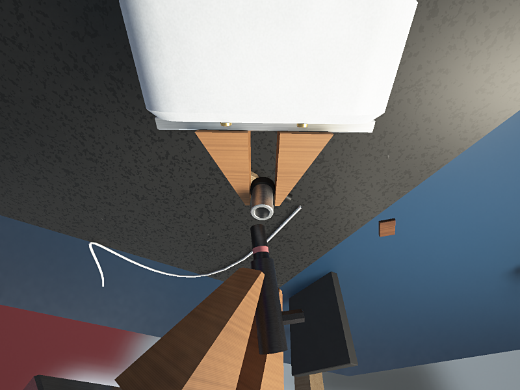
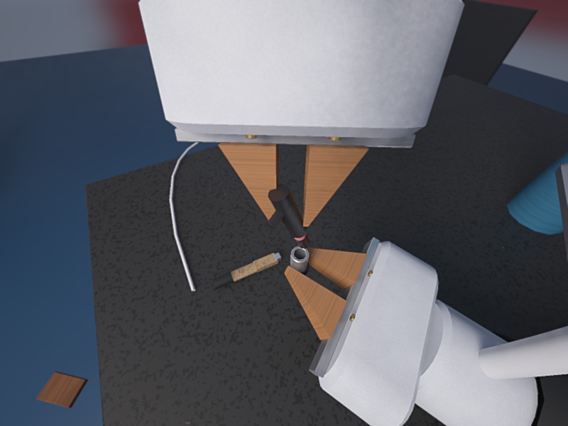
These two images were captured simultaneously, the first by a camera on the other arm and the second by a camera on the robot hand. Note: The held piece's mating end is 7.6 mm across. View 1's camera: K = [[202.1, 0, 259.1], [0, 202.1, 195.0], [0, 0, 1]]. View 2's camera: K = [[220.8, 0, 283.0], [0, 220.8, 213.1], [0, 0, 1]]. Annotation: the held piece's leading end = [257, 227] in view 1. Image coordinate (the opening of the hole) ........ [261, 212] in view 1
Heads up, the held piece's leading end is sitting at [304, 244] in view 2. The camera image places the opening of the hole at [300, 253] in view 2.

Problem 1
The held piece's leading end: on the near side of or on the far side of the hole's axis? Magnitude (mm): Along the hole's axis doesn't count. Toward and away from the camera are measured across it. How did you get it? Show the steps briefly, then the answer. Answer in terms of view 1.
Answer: View 1: leading end at [257, 227], hole at [261, 212]
View 2: leading end at [304, 244], hole at [300, 253]
Let g be the gap along the axis, d the offset away from view 1's camera, and s the offset to the right in view 1
s ≈ -2.1 mm
In view 1 it looks 7.5 mm out along the axis: 0.72 g + 0.69 d + 0.01 s = 7.5
In view 2 it looks 2.1 mm across the axis (right is positive): -0.91 d - 0.41 s = 2.1
Solving: g = 11.8 mm, d = -1.4 mm
=> Near side, 1.4 mm
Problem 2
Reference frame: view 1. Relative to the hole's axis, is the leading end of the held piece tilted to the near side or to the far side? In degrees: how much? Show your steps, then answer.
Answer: If it were straight, the held piece would be seen about 50° from end-on
It's seen about 66° from end-on
Its back end leans 66 - 50 = 16° to the far side, so its leading end points to the near side
=> Near side, 16°
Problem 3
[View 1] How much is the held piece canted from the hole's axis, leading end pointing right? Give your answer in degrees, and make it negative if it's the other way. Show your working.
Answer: Leading end at [257, 227]
50 mm back along its center line: [272, 346]
If it were straight, that would be at [251, 343]
The difference has a component of 22.6 px right
At about 2.78 px/mm, that's 22.6 / 2.78 = 8.1 mm
Its back end leans asin(8.1 / 50) = 9° that way, so its leading end points left
=> -9
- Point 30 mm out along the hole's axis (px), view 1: [260, 260]
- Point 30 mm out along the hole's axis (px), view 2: [303, 230]
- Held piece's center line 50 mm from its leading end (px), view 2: [279, 194]
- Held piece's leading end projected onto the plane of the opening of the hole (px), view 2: [303, 252]
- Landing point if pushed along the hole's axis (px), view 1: [258, 211]
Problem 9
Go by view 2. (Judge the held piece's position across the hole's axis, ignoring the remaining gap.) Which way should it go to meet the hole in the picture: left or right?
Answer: Left
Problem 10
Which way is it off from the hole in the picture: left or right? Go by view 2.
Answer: Right
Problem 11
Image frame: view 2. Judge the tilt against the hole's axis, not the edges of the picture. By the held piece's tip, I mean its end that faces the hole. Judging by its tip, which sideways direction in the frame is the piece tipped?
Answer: Right
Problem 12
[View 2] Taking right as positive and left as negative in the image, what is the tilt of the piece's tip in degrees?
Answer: 18°
